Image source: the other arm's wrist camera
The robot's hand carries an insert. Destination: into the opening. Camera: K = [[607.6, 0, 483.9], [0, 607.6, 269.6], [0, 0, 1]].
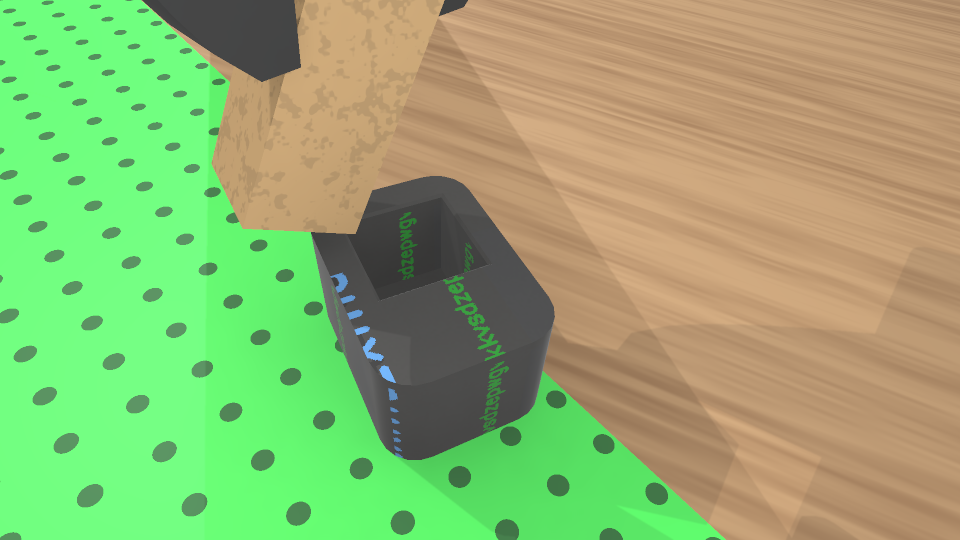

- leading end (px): (283, 199)
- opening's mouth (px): (413, 242)
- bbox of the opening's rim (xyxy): [341, 195, 488, 298]
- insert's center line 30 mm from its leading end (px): (329, 48)
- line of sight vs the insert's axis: 61 deg
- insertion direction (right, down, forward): [-0.06, 0.69, 0.73]
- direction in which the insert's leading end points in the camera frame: [-0.41, 0.79, 0.46]
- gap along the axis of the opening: 9 mm
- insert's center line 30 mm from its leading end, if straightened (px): (248, 49)
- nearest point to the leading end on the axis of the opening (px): (412, 208)
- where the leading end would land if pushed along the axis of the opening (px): (291, 233)
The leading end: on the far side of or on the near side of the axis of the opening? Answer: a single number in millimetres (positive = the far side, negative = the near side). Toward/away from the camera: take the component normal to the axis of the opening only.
7
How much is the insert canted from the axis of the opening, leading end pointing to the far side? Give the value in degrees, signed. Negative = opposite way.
-10
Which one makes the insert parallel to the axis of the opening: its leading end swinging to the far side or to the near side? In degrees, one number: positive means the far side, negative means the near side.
10
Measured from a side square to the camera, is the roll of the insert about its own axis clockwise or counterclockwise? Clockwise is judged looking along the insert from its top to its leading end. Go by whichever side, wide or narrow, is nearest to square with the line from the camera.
counterclockwise
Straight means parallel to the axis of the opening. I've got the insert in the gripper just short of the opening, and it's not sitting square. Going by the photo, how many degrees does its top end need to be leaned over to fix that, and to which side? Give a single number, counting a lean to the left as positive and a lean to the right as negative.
24°
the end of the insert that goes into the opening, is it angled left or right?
left
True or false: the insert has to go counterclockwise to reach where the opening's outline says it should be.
False.
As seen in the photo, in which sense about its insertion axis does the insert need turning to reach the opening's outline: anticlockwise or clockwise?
clockwise
